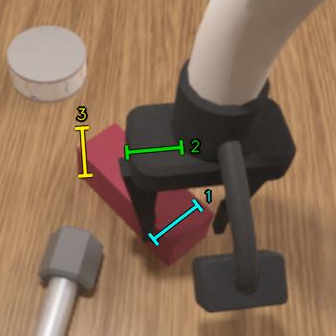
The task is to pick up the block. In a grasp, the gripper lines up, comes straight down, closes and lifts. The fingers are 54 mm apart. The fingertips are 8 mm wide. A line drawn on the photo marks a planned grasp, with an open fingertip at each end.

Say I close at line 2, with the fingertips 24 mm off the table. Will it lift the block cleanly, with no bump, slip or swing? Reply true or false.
false
